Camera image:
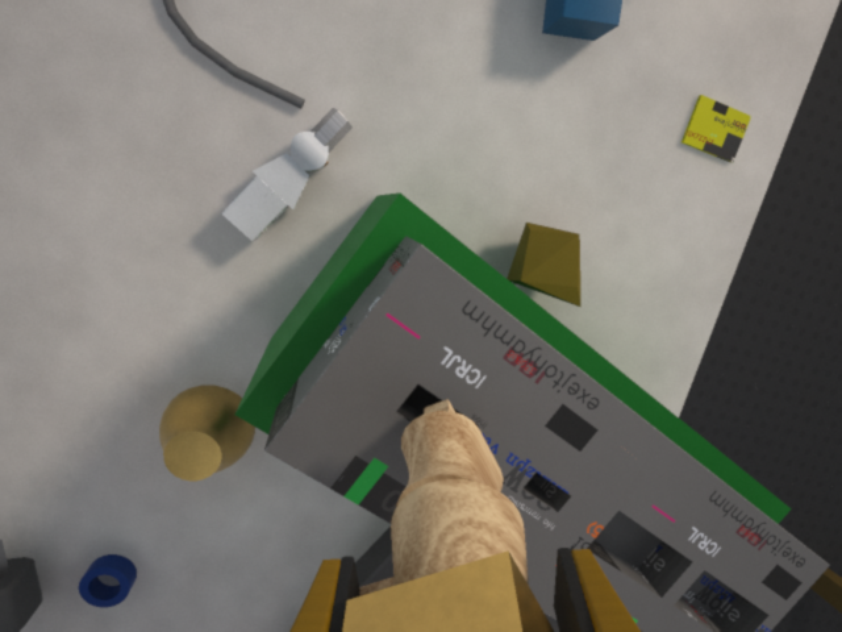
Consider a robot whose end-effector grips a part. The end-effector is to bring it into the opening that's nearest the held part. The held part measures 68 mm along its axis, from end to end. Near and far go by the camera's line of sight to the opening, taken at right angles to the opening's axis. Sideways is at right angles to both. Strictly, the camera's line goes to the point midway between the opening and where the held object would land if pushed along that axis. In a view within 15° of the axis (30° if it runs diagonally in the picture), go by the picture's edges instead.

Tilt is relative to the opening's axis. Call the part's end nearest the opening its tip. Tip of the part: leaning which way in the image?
Right

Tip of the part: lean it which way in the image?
Left

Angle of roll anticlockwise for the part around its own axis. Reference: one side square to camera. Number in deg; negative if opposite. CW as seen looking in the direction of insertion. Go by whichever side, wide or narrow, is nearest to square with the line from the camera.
21

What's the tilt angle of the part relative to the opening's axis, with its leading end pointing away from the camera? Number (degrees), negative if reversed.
-8

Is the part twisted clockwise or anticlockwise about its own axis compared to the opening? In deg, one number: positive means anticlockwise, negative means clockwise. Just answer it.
-26

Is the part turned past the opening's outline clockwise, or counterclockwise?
clockwise

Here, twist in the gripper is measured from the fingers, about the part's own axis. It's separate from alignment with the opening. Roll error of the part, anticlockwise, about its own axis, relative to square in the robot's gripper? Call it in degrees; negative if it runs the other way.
21

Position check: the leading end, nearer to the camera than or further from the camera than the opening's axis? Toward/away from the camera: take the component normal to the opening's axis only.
Further

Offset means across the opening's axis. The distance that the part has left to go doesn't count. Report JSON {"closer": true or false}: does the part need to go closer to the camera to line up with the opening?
{"closer": true}

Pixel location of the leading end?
(450,427)

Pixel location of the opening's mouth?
(438,419)

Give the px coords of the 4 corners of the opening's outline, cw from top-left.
(418,385), (477,425), (456,451), (397,412)

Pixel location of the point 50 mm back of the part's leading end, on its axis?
(462,604)

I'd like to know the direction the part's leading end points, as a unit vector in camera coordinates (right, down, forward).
[0.01, -0.44, 0.90]

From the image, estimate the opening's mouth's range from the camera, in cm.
14.0 cm

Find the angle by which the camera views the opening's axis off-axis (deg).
27°

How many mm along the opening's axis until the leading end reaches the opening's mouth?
3.4 mm

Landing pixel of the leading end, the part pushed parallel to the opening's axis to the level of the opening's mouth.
(447,422)

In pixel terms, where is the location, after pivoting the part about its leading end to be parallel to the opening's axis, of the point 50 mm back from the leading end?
(513,553)
